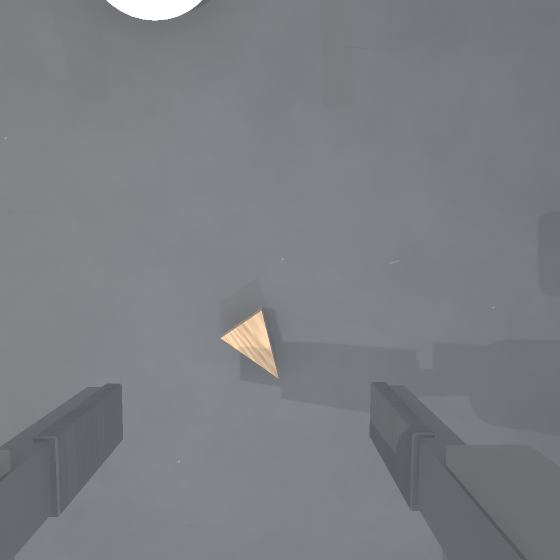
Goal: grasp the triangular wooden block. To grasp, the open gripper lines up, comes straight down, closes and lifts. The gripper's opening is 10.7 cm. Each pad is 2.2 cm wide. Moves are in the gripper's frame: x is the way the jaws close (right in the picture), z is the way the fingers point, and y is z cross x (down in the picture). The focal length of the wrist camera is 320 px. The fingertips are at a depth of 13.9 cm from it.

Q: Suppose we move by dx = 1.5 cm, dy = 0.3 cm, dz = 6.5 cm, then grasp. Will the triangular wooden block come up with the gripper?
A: No

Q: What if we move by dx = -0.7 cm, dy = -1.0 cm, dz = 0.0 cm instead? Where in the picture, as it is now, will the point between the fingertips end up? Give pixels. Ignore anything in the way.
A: [232, 389]

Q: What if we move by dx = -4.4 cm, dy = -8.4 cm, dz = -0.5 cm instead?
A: [136, 214]

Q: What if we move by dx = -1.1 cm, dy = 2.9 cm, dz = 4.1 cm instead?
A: [234, 427]

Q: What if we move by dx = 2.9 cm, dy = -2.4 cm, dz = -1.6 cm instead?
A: [320, 369]
